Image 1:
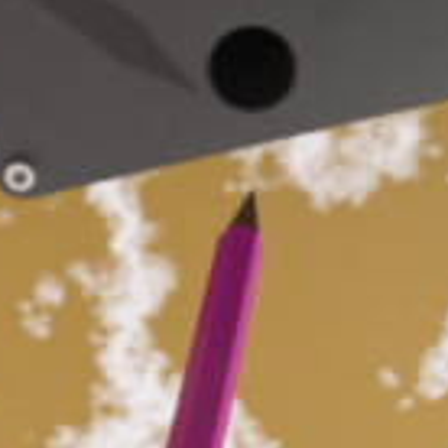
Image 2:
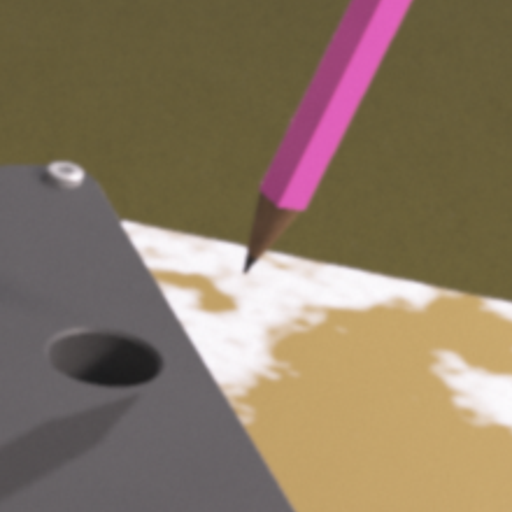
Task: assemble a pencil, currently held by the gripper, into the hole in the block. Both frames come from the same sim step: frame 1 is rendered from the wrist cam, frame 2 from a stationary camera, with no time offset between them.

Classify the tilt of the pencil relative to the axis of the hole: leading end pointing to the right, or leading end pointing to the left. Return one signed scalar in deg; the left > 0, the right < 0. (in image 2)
13
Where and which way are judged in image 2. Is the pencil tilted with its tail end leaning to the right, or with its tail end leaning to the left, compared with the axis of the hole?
right
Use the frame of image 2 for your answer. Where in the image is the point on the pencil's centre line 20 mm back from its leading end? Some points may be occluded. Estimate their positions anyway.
[304, 151]
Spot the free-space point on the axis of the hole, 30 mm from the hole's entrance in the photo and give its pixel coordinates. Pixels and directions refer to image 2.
[137, 152]
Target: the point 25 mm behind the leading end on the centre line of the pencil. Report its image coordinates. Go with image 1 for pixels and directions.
[230, 291]
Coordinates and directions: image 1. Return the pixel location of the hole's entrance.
[252, 68]
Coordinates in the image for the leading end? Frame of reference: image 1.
[252, 191]
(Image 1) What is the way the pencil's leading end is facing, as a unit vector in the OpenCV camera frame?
[0.19, -0.56, 0.80]
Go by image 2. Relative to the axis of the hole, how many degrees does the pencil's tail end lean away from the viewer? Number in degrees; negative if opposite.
-8
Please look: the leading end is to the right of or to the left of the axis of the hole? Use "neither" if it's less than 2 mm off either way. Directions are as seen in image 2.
right
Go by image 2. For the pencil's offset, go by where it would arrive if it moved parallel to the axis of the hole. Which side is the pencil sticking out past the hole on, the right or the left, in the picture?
right
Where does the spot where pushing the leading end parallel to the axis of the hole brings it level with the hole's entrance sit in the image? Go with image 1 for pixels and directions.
[248, 157]
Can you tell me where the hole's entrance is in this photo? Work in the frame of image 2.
[103, 356]
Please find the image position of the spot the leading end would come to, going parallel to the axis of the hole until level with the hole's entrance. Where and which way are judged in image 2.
[225, 371]
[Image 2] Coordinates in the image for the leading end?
[244, 272]
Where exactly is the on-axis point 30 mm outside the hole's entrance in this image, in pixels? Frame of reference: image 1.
[262, 131]
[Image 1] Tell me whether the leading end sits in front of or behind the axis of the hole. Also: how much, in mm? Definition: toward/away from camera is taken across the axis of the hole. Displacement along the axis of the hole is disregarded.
behind, 15.9 mm
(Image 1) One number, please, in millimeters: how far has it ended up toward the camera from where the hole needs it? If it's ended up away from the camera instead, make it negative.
-15.9 mm
